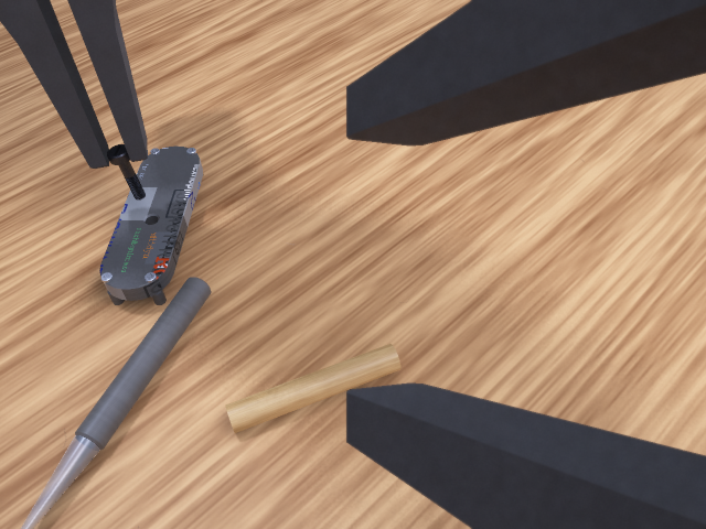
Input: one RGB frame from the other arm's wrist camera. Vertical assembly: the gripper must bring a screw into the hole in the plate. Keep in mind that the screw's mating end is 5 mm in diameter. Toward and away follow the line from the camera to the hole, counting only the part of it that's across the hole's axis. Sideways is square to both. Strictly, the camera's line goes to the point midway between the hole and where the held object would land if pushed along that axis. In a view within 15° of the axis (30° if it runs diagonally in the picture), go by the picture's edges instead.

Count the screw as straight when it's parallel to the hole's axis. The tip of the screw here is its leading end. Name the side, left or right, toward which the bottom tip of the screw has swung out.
right
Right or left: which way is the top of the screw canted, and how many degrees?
Left, 4 degrees
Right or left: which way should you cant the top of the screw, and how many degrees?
Right, 4 degrees
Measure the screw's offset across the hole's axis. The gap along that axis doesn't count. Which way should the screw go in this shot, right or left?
It should go right.
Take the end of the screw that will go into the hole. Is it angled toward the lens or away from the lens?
Toward the lens
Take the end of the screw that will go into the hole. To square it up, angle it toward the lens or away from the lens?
Away from the lens
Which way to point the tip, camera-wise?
Away from the camera.
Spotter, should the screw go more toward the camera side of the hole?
Yes
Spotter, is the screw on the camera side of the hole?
No
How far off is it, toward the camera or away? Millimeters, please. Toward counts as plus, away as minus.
-5 mm
